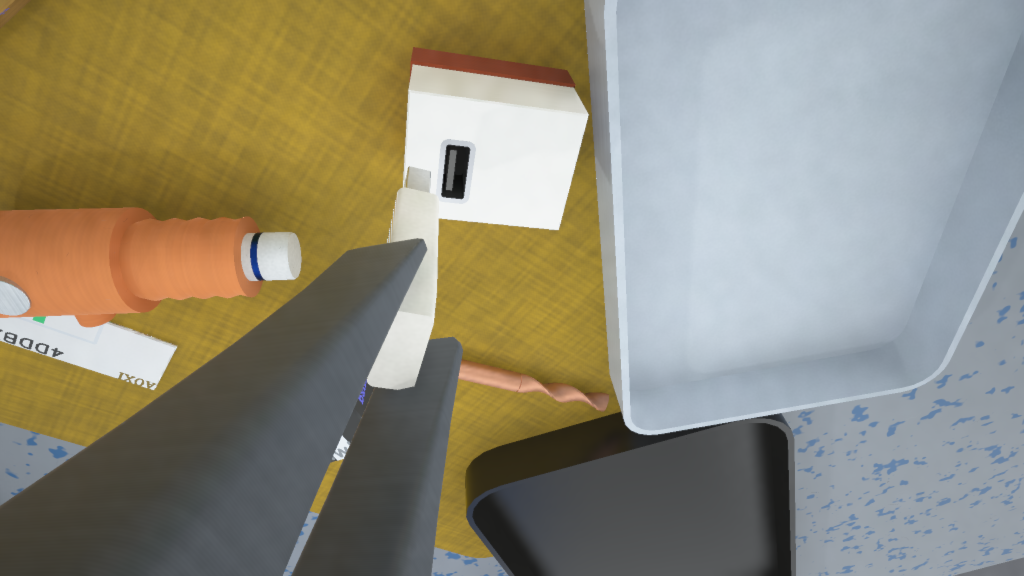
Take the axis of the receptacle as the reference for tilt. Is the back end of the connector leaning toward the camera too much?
No
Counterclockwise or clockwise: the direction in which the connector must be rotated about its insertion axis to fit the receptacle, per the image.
counterclockwise
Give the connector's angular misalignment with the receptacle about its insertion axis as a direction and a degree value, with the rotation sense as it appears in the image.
clockwise 8 deg
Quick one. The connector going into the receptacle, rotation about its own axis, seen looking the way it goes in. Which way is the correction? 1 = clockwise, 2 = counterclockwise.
2
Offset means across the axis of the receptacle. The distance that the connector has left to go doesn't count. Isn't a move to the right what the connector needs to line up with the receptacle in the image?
Yes
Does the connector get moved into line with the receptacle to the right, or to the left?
right
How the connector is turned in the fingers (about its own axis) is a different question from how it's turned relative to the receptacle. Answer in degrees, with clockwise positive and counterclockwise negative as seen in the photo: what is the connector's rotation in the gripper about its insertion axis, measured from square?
+30°
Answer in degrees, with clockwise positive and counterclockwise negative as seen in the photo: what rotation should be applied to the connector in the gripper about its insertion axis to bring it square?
-30°
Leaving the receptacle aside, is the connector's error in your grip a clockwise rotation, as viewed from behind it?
Yes
